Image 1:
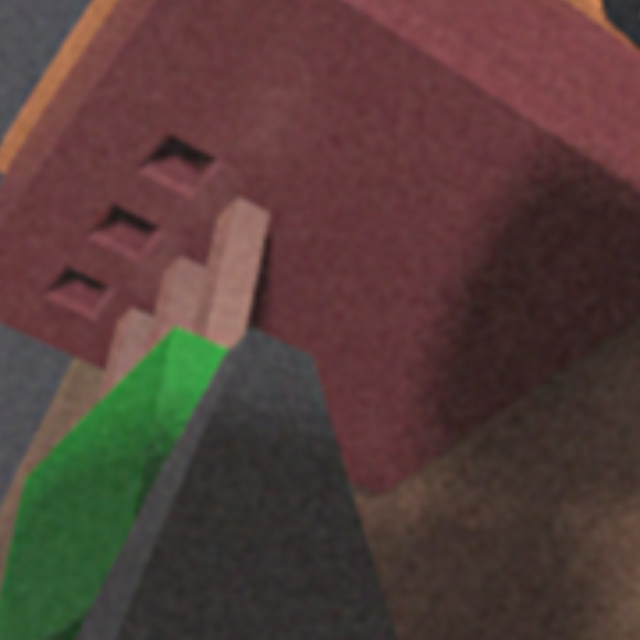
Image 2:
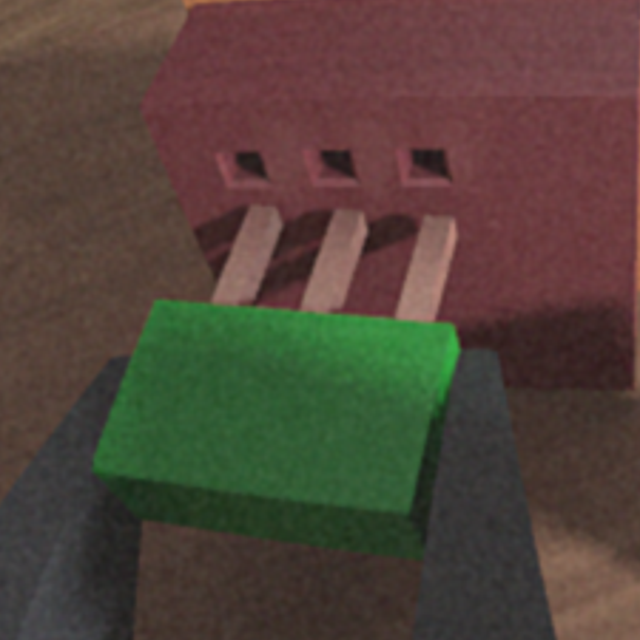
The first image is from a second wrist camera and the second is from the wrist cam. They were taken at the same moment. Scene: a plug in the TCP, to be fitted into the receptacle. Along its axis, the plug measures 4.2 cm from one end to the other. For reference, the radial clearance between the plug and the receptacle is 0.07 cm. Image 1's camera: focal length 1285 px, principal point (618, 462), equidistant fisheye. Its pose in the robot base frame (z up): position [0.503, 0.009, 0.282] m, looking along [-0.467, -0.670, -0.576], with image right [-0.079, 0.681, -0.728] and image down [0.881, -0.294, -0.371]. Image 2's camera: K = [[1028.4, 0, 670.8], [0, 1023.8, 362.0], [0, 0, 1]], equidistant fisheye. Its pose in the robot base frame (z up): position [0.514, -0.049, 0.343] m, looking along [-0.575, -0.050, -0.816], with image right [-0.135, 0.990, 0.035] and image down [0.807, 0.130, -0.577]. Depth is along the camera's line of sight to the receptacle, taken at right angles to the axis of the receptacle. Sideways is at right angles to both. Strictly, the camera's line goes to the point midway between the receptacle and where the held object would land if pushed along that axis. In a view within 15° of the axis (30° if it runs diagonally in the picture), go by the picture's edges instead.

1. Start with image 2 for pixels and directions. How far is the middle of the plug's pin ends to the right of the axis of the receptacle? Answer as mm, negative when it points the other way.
4.3

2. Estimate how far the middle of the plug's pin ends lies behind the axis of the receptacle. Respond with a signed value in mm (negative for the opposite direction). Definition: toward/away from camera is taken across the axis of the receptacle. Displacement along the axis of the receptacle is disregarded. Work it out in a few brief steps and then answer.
Image 2: leading end at (351, 220), receptacle at (331, 168)
Image 1: leading end at (187, 271), receptacle at (126, 233)
Let g be the gap along the axis, d the offset away from image 2's camera, and s the offset to the right in image 2
s ≈ 4.3 mm
In image 2 it looks 5.6 mm out along the axis: 0.73 g + 0.69 d - 0.02 s = 5.6
In image 1 it looks 7.2 mm across the axis (right is positive): 0.79 d + 0.61 s = 7.2
Solving: g = 2.3 mm, d = 5.8 mm
=> 5.8

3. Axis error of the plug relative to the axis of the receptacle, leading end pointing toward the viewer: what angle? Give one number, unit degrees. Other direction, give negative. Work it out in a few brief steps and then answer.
If it were straight, the plug would be seen about 49° from end-on
It's seen about 53° from end-on
Its tail end leans 53 - 49 = 4° away from the viewer, so its leading end points toward the viewer
=> 4

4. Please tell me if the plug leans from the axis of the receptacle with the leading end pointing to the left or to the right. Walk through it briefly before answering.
Leading end at (351, 220)
30 mm back along its center line: (285, 423)
If it were straight, that would be at (301, 419)
The difference has a component of 14.8 px to the left
At about 8.82 px/mm, that's 14.8 / 8.82 = 1.7 mm
Its tail end leans asin(1.7 / 30) = 3° that way, so its leading end points to the right
=> Right

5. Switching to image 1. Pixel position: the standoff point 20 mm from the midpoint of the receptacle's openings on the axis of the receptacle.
(79, 392)

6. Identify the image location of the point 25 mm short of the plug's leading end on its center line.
(139, 491)

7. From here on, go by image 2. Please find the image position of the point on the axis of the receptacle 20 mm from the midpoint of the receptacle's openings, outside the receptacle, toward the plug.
(294, 292)

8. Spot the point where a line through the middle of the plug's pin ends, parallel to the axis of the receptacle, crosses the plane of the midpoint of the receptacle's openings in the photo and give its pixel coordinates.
(354, 206)

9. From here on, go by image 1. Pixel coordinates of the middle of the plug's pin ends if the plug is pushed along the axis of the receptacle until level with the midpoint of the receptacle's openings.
(191, 254)

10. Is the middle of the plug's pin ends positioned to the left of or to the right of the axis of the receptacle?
Right
